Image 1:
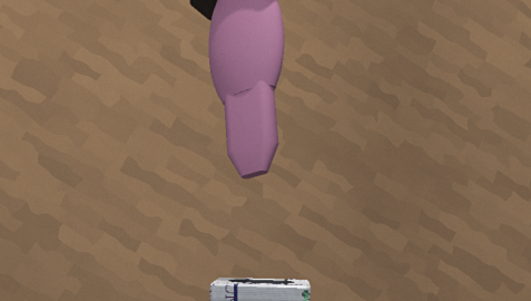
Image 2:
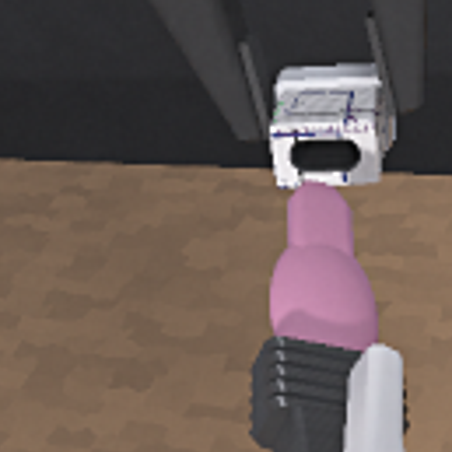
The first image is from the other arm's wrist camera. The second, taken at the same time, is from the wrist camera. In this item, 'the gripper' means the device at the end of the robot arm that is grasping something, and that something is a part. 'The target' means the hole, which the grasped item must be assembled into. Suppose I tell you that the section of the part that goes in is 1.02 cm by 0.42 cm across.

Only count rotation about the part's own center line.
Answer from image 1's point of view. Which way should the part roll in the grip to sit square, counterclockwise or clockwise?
counterclockwise
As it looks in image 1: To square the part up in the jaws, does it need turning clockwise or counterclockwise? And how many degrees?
counterclockwise, 11.7°
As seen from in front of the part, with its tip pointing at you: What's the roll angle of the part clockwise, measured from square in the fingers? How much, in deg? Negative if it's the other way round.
11.7
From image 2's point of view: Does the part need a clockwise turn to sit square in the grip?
yes
